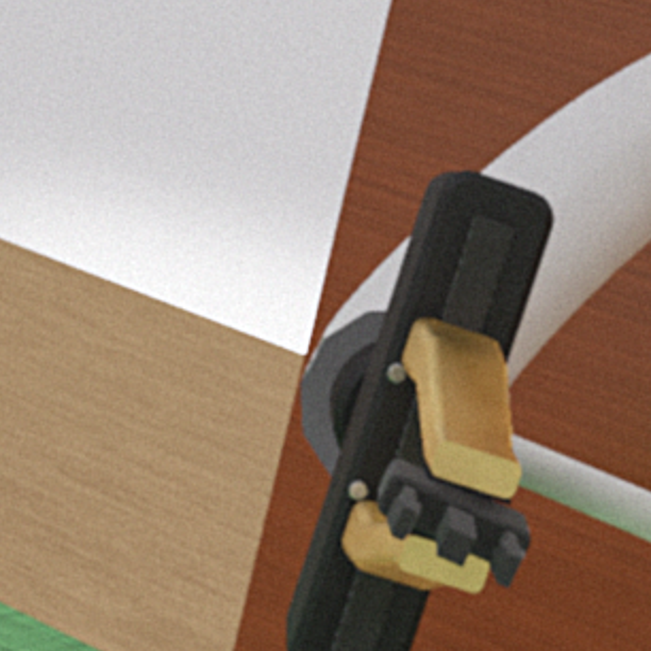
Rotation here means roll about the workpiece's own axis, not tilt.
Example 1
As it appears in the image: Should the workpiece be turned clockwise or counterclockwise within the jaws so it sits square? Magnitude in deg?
Counterclockwise, 6°
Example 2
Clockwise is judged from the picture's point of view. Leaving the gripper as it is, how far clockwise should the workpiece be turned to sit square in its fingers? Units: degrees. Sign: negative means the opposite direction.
-6
